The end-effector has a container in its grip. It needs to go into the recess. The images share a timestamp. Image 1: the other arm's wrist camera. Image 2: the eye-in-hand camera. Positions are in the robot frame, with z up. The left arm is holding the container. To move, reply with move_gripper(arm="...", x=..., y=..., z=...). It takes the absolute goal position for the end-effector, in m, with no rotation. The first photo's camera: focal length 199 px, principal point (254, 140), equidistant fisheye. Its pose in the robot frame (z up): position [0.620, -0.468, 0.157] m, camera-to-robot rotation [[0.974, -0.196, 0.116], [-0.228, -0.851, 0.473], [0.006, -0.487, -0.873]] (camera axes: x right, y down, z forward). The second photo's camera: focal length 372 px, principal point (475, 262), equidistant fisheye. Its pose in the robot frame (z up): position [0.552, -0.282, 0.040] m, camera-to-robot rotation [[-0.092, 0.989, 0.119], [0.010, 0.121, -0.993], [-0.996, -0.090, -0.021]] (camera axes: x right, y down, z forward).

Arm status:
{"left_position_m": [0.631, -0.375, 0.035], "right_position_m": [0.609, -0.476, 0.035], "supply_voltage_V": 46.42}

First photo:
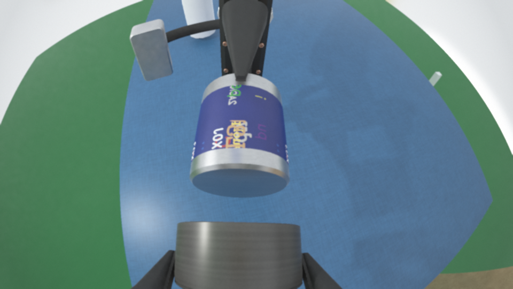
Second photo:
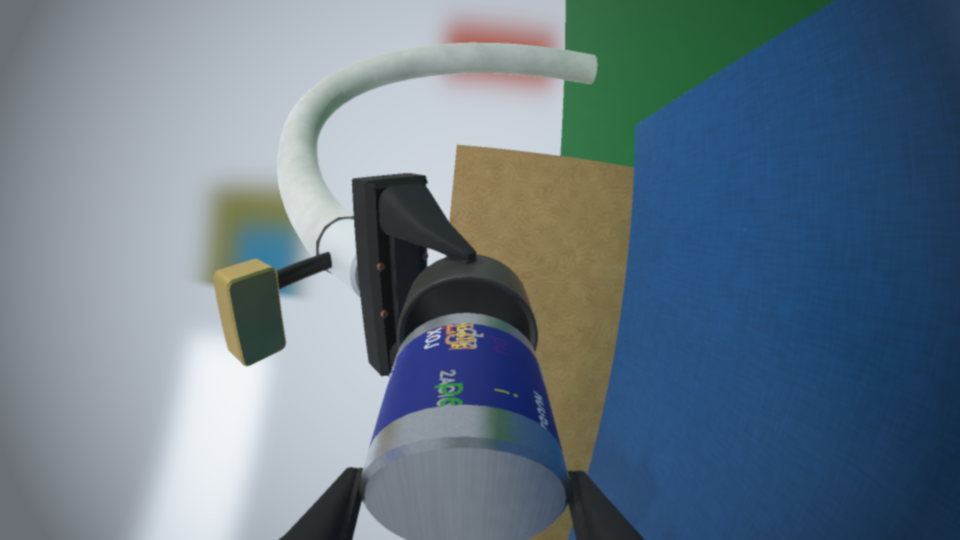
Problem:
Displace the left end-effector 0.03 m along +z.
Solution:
move_gripper(arm="left", x=0.631, y=-0.375, z=0.065)
